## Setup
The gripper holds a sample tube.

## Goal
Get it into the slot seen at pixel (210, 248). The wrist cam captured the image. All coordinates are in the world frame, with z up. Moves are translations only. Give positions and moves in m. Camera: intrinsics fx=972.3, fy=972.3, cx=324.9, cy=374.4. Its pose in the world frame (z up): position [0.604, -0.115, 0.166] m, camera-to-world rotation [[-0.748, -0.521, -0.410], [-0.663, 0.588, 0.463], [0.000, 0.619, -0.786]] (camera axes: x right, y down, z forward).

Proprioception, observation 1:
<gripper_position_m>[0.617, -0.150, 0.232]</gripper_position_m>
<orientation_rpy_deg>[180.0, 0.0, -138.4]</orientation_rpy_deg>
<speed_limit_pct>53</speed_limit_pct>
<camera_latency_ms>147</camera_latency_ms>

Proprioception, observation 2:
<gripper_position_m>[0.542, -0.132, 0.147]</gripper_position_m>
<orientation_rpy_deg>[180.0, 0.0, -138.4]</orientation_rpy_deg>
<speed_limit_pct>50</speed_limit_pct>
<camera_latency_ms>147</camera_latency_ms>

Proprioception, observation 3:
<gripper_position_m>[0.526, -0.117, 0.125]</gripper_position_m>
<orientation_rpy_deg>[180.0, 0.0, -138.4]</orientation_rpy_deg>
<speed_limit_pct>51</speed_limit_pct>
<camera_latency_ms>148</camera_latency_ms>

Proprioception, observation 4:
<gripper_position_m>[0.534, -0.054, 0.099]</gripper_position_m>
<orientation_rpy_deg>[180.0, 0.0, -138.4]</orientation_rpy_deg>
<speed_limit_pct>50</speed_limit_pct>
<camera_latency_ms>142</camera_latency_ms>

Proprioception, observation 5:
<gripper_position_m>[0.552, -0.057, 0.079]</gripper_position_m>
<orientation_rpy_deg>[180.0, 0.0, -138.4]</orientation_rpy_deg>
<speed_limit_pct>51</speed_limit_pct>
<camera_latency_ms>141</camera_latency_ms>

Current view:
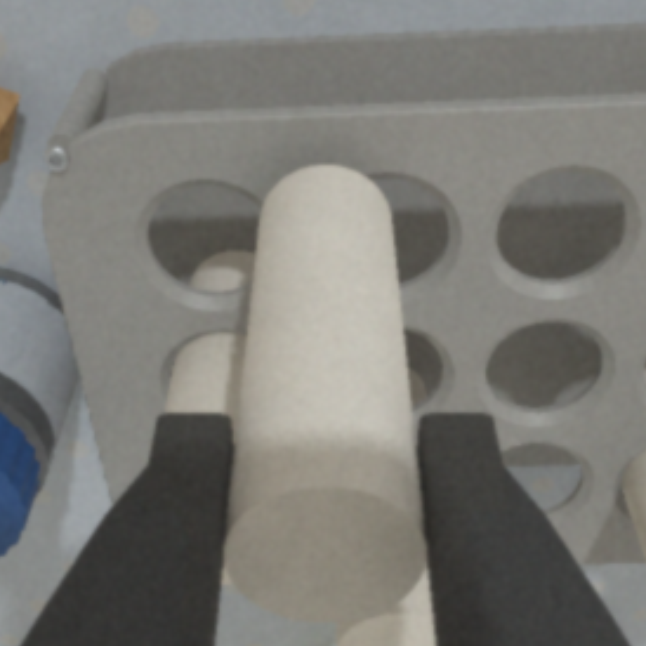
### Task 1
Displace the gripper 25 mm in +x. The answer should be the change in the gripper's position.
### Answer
[0.025, 0.000, 0.000]
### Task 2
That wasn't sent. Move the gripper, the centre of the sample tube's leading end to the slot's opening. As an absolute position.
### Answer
[0.562, -0.038, 0.075]
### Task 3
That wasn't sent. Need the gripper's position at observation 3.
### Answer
[0.526, -0.117, 0.125]
